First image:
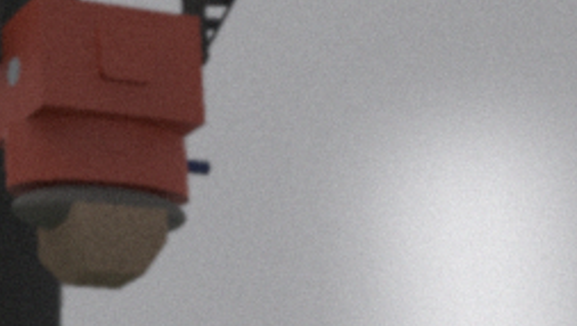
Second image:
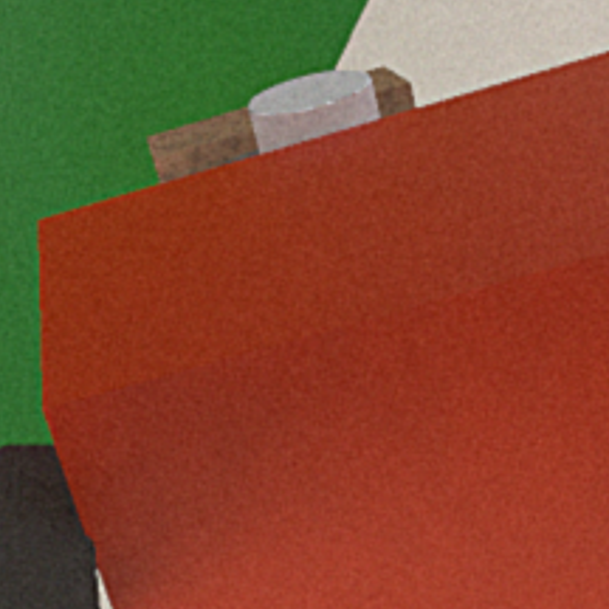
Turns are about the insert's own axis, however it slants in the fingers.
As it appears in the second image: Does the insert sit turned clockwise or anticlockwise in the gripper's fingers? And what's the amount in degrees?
17° anticlockwise
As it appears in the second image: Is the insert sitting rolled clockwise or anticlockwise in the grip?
anticlockwise
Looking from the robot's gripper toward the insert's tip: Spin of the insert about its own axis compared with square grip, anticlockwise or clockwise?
anticlockwise
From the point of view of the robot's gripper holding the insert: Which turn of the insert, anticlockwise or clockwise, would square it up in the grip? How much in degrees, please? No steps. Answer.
17° clockwise
